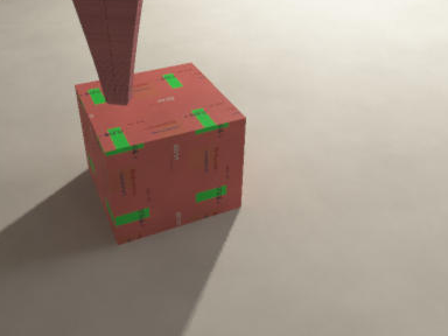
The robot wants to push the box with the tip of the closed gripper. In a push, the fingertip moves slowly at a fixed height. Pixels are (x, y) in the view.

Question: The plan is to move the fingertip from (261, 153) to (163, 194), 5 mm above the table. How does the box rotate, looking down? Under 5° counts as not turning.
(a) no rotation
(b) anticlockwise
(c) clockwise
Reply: c
